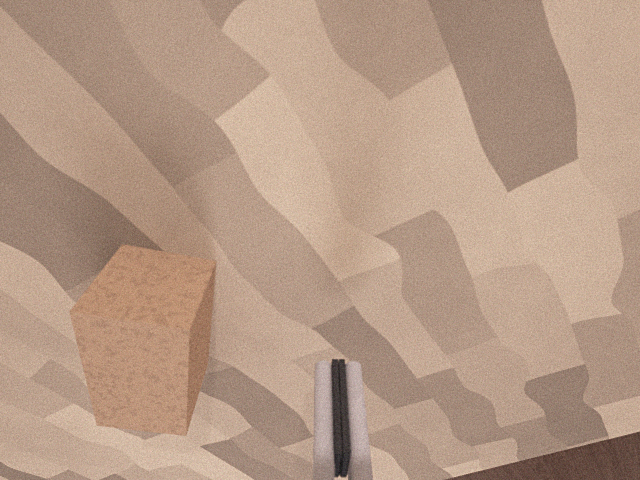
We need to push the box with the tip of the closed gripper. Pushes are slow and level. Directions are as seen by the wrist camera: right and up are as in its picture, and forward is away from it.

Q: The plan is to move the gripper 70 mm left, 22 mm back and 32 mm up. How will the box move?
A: It slides, and turns counterclockwise by about 45° (seen from above).
